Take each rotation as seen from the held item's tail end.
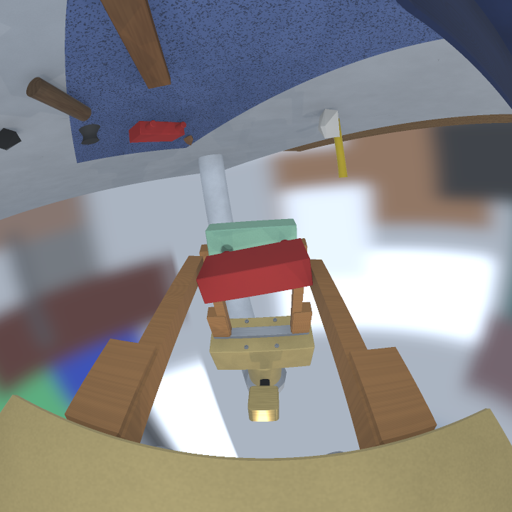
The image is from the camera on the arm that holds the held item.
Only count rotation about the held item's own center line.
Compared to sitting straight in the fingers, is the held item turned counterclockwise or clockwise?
Counterclockwise
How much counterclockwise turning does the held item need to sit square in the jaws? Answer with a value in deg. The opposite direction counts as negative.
-13.6
